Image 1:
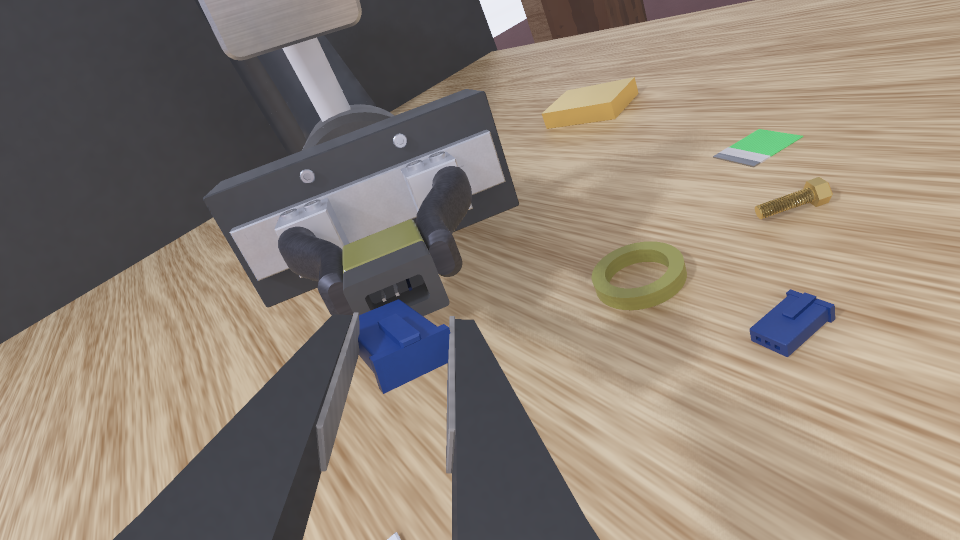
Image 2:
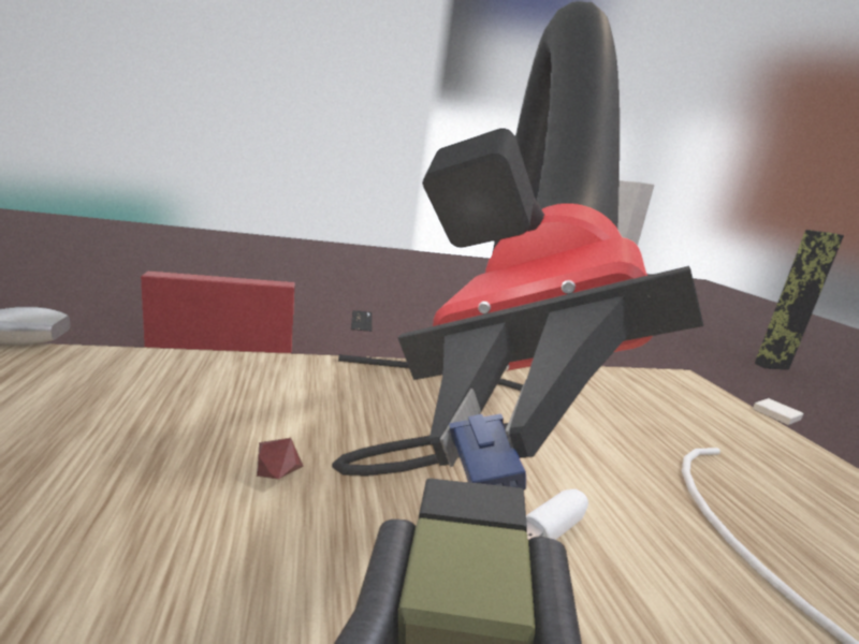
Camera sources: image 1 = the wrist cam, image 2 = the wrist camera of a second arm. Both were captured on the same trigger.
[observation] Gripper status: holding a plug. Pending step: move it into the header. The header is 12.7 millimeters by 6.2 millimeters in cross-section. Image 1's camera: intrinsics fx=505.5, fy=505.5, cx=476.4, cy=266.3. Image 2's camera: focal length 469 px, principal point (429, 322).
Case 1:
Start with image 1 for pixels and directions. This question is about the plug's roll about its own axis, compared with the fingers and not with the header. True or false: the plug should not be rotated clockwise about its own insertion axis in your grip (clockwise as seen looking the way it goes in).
False
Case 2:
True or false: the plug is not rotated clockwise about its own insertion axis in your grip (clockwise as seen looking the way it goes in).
True
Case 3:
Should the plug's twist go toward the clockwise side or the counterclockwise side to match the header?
counterclockwise
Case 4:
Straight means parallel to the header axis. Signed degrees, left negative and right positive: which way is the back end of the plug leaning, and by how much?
+16°
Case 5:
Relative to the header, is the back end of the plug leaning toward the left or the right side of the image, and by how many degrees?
Toward the right side, 16 degrees
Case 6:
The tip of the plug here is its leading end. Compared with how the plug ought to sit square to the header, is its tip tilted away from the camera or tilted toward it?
Away from the camera
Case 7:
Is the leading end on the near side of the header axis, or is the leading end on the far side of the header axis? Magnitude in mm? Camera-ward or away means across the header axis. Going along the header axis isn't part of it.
far side, 1 mm
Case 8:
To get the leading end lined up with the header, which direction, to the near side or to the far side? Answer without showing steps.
near side
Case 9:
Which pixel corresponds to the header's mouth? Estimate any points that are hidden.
(398, 297)
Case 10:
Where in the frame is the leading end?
(375, 322)
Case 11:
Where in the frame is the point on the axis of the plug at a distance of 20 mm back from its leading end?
(414, 358)
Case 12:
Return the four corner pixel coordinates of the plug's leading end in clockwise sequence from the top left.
(342, 321), (399, 298), (406, 322), (350, 346)
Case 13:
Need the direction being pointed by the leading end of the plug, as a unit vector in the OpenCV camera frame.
[-0.49, -0.20, 0.85]
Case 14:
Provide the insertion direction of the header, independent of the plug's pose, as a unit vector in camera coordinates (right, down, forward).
[-0.24, -0.35, 0.90]
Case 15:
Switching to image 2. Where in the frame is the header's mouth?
(472, 508)
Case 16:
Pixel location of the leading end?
(500, 486)
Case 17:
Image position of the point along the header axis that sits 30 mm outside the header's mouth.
(478, 424)
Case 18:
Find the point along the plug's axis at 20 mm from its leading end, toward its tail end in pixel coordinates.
(476, 430)
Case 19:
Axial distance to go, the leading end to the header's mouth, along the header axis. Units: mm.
7 mm
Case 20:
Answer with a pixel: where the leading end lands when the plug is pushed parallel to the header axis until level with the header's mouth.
(500, 511)
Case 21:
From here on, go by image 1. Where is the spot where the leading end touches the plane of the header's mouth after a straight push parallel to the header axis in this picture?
(373, 306)
